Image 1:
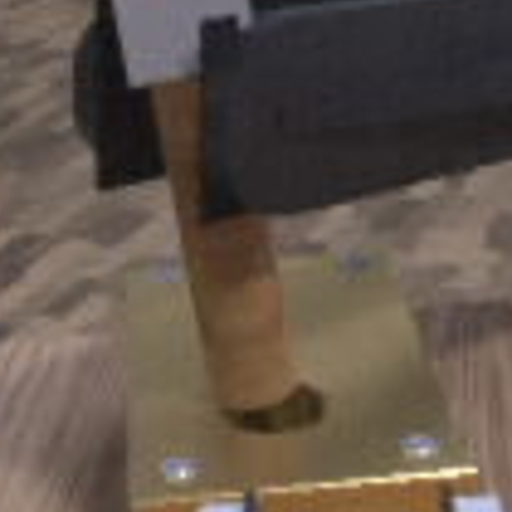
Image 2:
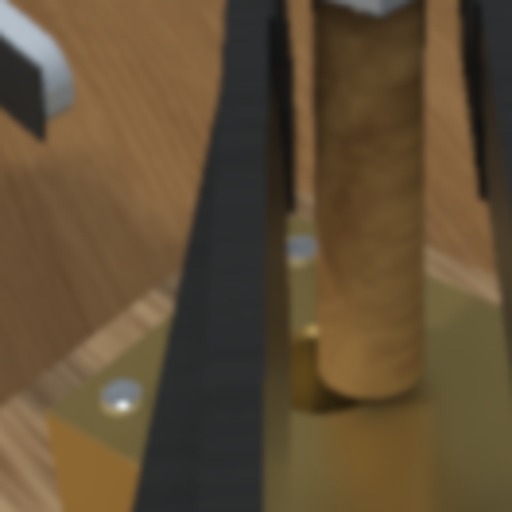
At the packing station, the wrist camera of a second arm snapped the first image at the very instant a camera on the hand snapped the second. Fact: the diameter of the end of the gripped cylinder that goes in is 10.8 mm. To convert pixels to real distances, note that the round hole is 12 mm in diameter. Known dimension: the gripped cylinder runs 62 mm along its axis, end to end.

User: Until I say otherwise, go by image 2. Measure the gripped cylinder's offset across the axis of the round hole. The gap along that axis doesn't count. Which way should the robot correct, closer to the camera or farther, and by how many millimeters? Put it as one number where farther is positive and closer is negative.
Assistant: +1.1 mm
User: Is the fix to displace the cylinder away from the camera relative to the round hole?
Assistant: Yes
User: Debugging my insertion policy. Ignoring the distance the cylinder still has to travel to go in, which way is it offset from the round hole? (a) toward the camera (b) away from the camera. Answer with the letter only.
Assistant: a
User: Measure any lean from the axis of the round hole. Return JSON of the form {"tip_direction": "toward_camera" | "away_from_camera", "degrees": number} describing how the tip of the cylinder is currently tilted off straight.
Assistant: {"tip_direction": "toward_camera", "degrees": 5}
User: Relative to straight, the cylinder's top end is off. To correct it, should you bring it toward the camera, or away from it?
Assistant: toward
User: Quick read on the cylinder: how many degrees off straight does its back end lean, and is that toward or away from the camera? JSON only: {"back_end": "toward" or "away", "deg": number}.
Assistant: {"back_end": "away", "deg": 5}
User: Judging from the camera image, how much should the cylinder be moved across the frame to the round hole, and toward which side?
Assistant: 4.5 mm toward the left
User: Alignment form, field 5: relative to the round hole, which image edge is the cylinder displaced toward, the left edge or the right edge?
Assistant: Right edge
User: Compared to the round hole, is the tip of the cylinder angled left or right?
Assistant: Left.
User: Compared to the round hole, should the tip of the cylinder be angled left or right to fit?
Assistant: Right.
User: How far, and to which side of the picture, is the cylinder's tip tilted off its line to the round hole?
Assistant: 4° to the left
